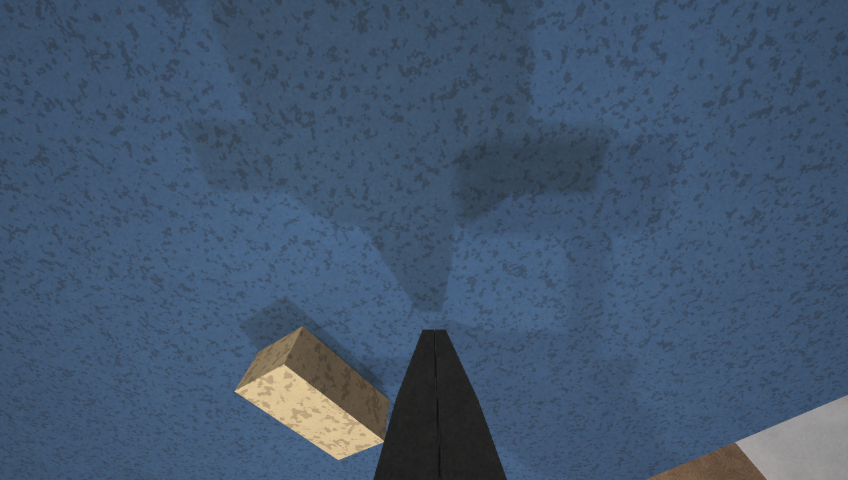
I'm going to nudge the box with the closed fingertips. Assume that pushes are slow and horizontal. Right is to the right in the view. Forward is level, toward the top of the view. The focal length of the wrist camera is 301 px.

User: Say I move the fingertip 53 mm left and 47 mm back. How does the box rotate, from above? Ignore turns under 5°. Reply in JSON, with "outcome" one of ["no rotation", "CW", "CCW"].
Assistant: {"outcome": "CW"}

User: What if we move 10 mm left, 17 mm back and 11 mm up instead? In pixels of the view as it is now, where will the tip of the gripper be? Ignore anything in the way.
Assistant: (409, 385)
